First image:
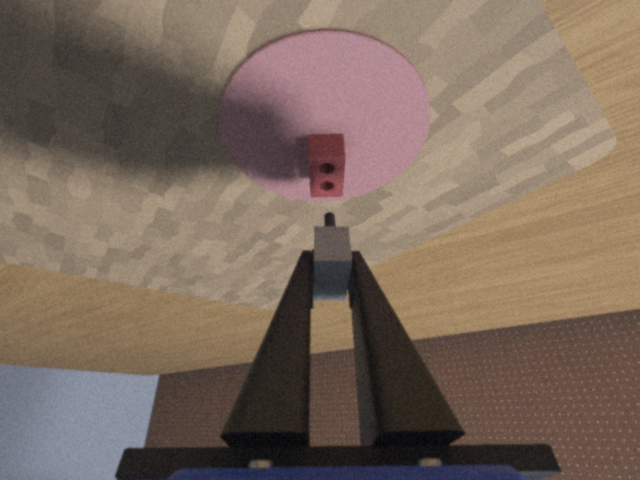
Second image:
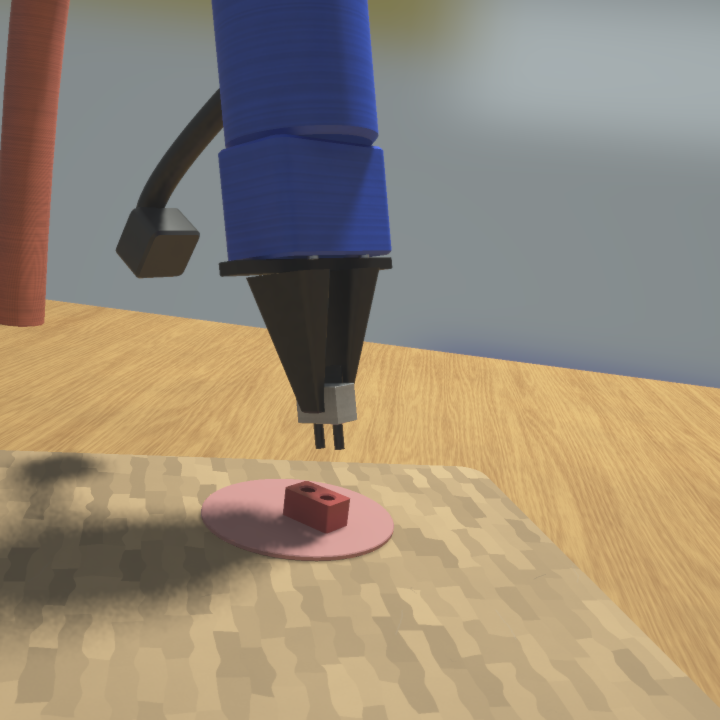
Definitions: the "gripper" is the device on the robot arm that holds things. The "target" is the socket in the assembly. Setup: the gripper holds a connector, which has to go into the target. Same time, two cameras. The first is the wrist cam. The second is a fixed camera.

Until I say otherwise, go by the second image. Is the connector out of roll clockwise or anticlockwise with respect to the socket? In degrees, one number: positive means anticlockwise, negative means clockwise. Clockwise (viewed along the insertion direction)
-2
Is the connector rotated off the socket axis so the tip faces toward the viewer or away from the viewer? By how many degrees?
9 degrees toward
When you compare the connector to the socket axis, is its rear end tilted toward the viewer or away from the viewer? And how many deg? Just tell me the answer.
9 degrees away
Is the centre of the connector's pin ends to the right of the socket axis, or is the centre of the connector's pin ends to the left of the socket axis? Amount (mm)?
3.4 mm right
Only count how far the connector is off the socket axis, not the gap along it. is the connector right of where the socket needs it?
yes
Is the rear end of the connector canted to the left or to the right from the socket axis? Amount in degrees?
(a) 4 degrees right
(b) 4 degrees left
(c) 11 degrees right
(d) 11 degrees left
d
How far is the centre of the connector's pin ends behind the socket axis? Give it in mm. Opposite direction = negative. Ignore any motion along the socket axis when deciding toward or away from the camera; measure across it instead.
-2.5
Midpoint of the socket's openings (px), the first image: (326, 178)
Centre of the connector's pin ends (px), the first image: (328, 226)
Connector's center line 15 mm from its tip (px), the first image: (330, 252)
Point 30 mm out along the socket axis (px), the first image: (329, 235)
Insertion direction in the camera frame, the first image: [-0.02, -0.87, 0.49]
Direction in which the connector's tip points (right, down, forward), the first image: [-0.01, -0.73, 0.69]
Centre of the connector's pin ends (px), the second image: (329, 448)
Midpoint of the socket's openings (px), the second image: (317, 492)
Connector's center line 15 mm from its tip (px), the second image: (327, 416)
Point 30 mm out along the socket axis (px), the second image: (324, 431)
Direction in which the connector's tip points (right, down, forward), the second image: [0.09, 0.99, 0.06]
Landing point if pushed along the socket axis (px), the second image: (324, 495)
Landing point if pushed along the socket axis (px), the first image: (327, 184)
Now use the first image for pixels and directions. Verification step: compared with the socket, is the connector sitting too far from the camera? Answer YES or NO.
YES
